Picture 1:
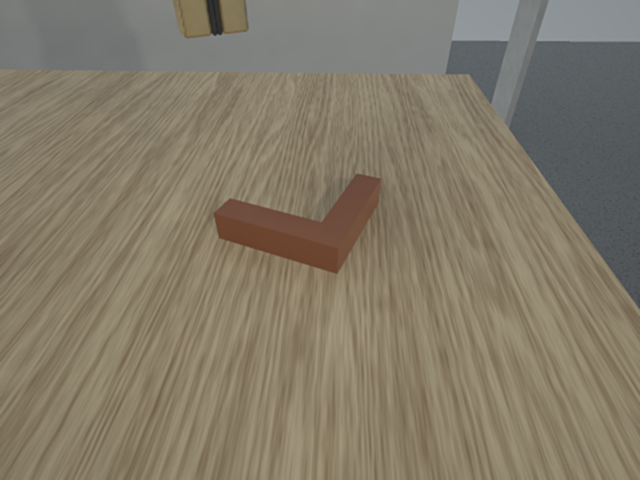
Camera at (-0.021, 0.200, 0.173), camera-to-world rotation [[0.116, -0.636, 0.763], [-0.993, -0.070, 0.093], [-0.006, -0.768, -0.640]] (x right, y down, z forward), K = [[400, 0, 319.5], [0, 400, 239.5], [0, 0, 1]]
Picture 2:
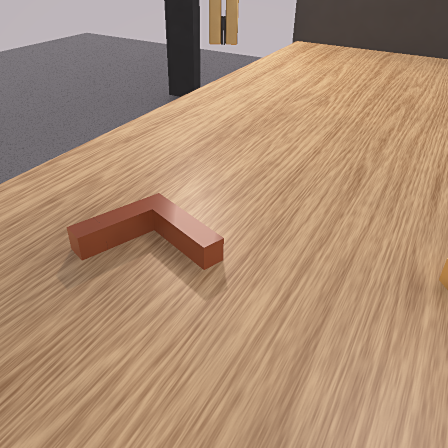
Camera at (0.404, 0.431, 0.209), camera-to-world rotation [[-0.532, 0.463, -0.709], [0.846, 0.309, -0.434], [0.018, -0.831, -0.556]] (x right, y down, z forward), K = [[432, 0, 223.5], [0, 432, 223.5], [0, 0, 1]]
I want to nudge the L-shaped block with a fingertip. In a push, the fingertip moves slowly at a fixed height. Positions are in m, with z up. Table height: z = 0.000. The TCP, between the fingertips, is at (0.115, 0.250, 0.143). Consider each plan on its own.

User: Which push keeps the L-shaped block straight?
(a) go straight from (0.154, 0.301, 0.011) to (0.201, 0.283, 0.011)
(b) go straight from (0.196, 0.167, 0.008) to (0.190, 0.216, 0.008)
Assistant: (b)
